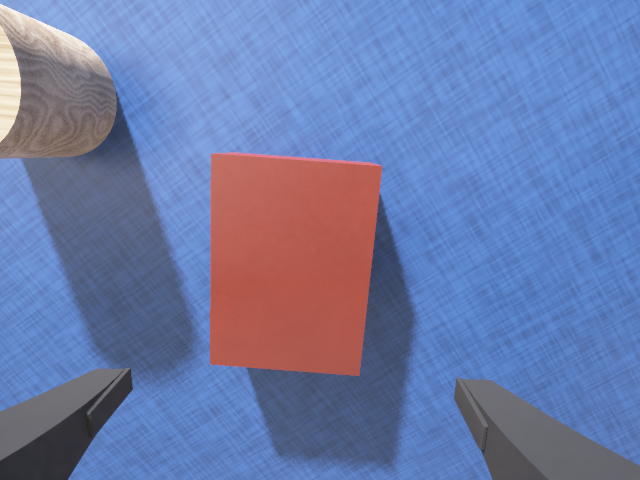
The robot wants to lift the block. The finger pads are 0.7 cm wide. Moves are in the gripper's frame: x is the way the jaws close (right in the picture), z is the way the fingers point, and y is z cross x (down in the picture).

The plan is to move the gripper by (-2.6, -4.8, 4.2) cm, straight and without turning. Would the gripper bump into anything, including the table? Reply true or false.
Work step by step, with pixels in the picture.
Path of the gripper's tip: (292, 383) to (230, 186)
Height above the table: 5.6 cm to 1.4 cm
After 5.4 cm, a finger hits the block at (376, 218).
Answer: true

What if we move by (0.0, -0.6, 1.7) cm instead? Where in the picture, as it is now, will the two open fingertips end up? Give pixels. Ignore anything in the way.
(157, 329) and (439, 337)

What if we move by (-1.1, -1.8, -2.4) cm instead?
(10, 367) and (449, 380)
